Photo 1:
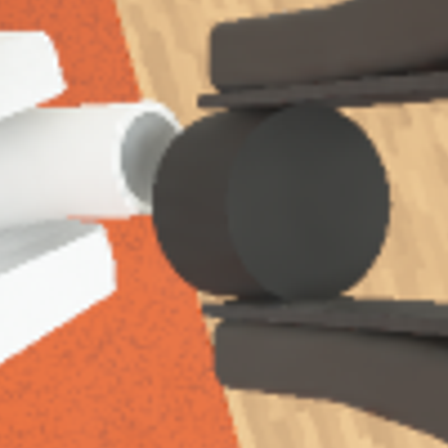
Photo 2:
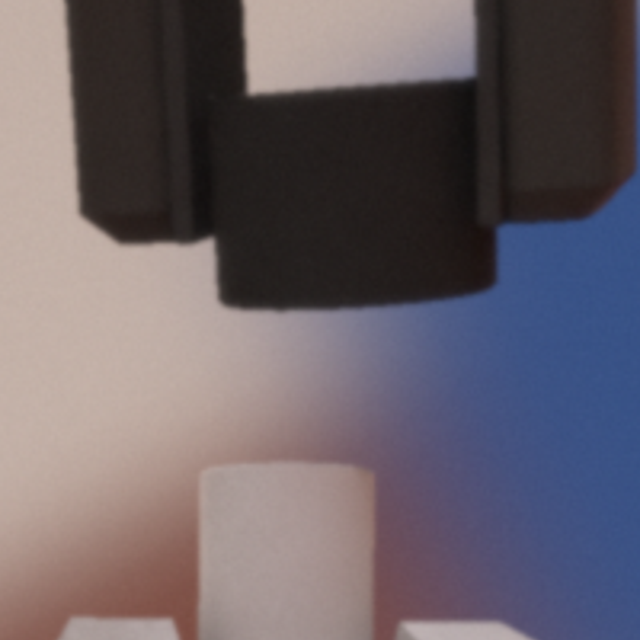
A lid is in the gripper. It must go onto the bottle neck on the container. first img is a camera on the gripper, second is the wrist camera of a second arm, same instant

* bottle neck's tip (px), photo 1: [152, 158]
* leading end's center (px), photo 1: [229, 204]
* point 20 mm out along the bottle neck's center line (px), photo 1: [324, 150]
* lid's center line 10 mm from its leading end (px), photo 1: [295, 204]
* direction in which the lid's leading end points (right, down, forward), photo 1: [-0.43, -0.01, 0.90]
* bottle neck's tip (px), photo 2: [287, 472]
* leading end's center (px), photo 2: [356, 295]
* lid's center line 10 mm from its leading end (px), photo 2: [350, 124]
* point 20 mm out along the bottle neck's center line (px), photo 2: [291, 148]
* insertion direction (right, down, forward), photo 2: [-0.01, 1.00, 0.02]
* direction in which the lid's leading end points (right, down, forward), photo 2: [0.08, 0.96, 0.28]
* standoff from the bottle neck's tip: 10 mm
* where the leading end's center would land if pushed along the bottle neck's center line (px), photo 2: [354, 467]
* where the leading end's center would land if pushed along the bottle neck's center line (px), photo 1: [143, 206]
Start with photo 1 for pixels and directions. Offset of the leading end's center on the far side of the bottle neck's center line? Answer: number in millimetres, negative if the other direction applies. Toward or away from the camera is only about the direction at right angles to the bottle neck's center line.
-1
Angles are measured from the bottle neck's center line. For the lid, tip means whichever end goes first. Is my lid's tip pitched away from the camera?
Yes.
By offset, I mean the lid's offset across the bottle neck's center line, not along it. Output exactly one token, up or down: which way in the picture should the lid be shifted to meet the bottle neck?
up
